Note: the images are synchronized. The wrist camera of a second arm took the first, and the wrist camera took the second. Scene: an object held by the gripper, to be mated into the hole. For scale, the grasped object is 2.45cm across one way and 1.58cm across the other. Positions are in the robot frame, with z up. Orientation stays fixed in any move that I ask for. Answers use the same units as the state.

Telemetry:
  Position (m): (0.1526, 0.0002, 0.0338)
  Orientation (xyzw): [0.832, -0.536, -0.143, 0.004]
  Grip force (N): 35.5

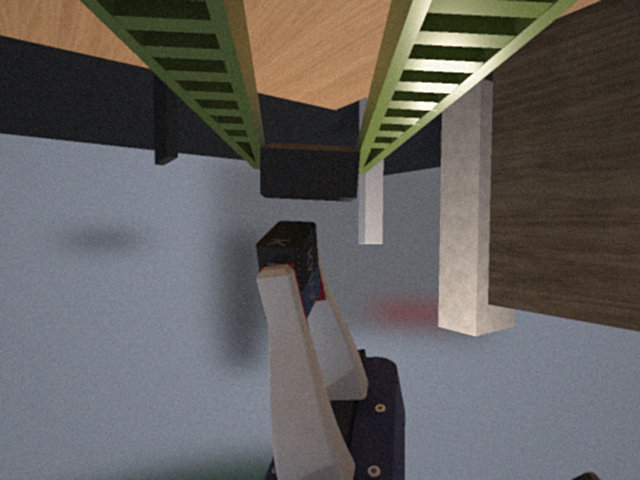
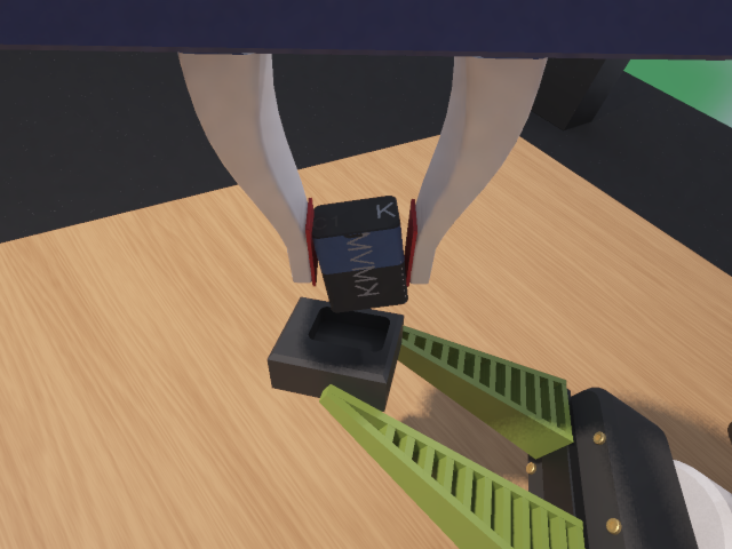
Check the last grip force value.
35.5 N
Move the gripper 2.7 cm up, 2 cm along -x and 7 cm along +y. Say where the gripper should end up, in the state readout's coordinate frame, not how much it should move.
(0.1326, 0.0702, 0.0608)
